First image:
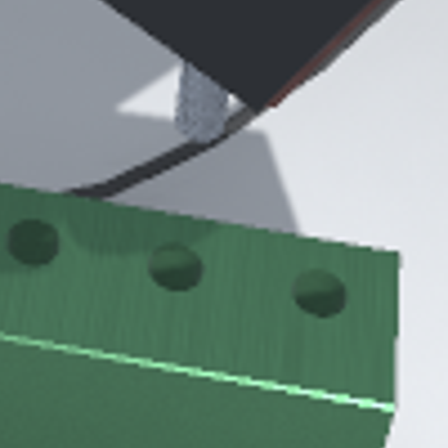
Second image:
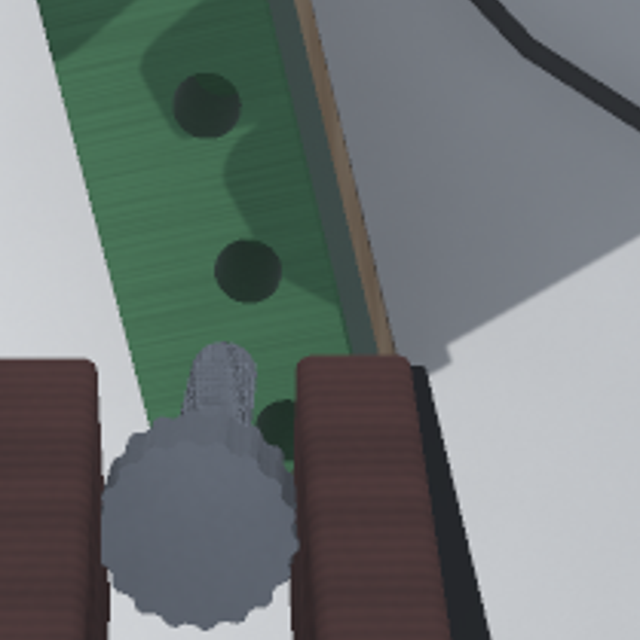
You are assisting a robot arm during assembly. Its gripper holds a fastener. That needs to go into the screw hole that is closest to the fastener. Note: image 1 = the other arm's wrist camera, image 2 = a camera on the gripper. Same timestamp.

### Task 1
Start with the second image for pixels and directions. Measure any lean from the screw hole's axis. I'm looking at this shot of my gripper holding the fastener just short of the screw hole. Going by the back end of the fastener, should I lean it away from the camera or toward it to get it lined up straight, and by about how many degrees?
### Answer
Away from the camera, 2°

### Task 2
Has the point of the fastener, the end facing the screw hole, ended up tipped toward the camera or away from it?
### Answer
Away from it

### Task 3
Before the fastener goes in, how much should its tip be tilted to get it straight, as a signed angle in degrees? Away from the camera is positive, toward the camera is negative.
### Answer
-2°
